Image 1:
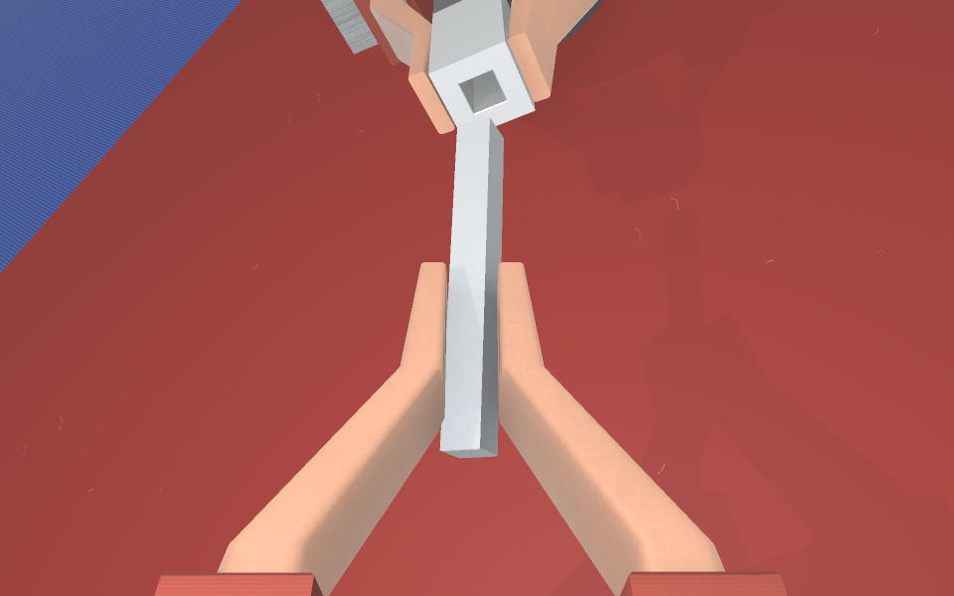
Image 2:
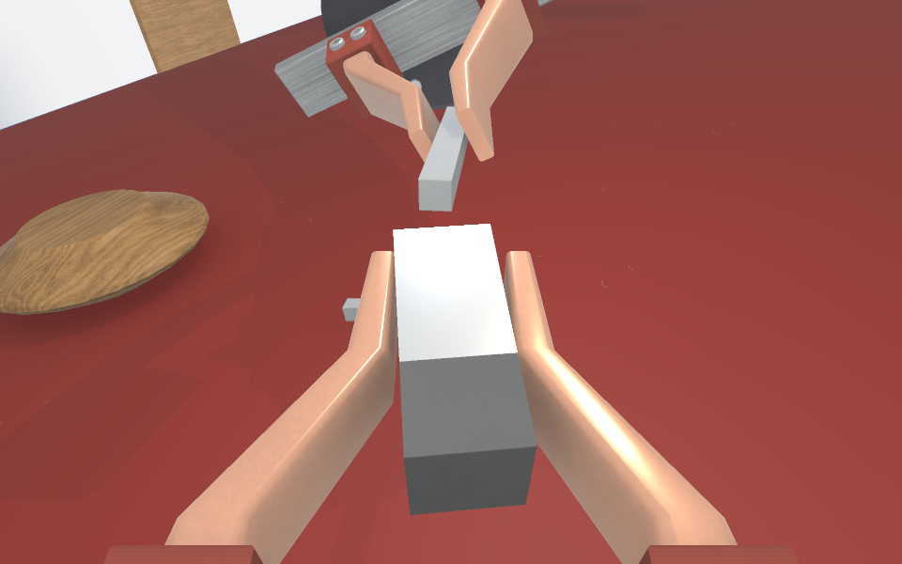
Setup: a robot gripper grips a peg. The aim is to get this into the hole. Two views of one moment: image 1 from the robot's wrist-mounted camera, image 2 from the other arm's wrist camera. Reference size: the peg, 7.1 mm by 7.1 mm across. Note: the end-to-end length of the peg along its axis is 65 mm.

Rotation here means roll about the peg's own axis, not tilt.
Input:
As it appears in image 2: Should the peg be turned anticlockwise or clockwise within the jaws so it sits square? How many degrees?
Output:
anticlockwise, 25 degrees
